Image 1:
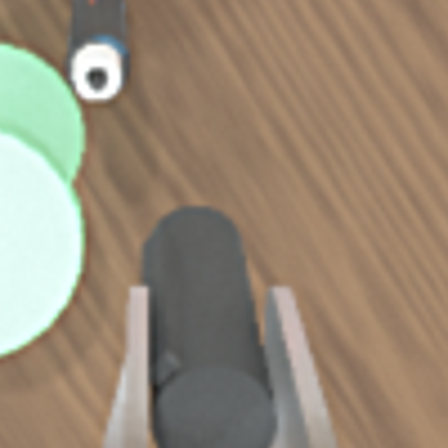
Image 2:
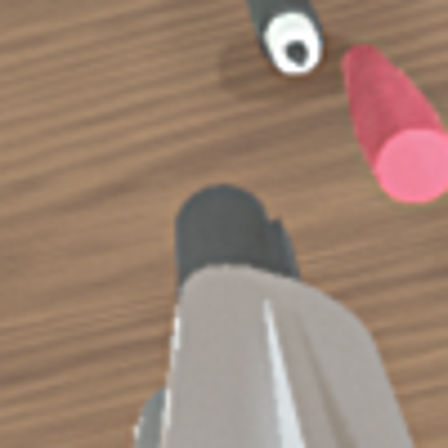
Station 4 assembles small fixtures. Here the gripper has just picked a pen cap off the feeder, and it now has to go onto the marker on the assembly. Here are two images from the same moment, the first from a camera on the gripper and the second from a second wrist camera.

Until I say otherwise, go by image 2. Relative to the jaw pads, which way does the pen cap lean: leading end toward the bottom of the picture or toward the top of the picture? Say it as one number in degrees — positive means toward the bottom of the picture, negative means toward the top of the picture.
0

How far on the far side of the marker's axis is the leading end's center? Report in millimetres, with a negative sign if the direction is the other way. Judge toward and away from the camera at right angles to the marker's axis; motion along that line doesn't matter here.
5.4

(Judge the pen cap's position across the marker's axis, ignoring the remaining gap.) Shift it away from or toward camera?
Toward
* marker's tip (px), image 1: x=97, y=85
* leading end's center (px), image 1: x=195, y=249
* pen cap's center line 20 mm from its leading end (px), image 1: x=201, y=310
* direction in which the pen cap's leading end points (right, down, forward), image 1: [0.00, -0.22, 0.98]
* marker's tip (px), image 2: x=300, y=60
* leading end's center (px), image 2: x=222, y=227
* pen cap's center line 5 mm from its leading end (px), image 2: x=224, y=243
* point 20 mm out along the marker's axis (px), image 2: x=316, y=102
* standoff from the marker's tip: 43.5 mm
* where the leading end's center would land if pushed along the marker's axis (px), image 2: x=204, y=115
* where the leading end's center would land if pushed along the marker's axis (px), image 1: x=178, y=156

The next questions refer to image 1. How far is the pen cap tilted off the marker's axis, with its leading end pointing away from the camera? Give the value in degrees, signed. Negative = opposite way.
-1
